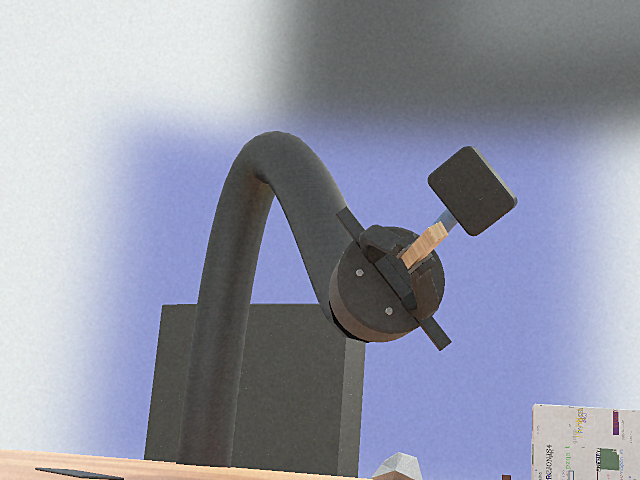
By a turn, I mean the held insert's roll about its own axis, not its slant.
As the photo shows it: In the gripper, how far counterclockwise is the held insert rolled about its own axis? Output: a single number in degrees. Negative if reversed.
-9
